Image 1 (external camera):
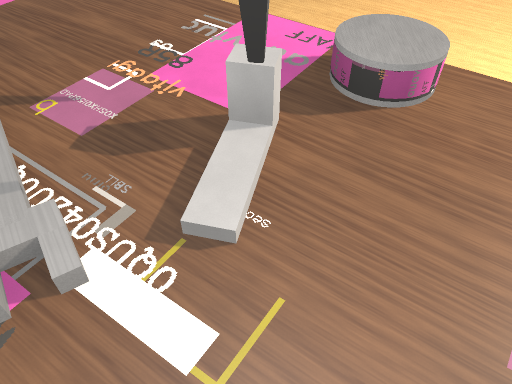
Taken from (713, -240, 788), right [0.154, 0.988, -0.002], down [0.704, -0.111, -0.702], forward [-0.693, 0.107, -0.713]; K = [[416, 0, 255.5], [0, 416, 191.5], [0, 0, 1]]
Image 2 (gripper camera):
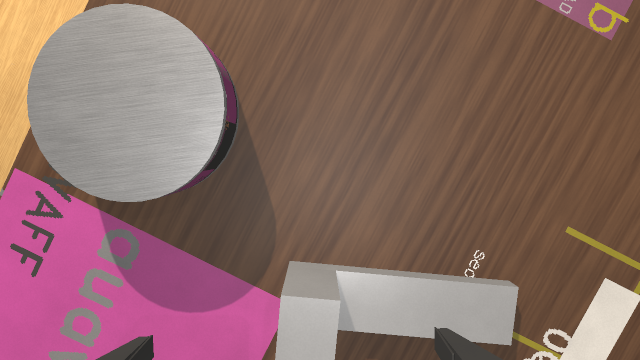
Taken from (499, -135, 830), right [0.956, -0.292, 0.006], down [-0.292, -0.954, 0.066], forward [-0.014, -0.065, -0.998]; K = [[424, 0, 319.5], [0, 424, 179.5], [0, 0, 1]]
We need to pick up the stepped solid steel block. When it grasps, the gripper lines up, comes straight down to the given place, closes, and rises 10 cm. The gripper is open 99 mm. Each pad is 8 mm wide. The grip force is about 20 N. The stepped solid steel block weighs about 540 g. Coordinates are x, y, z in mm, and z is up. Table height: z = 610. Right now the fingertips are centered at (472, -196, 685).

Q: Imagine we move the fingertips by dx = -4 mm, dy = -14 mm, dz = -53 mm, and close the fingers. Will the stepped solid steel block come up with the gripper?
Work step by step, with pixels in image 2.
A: Open fingertips: (198, 323) and (404, 318)
Their height above the table: 21 mm
Way in: clear.
The fingers overlap it by 33 mm from their tips.
Width at the pads: 24 mm
Once gripped, the pads press on it about 5° from head-on.
Weight: about 540 g
Center of mass: (360, 307), 26 mm horizontally from the middle of where it's gripped
The pads can hold that.
Answer: Yes.
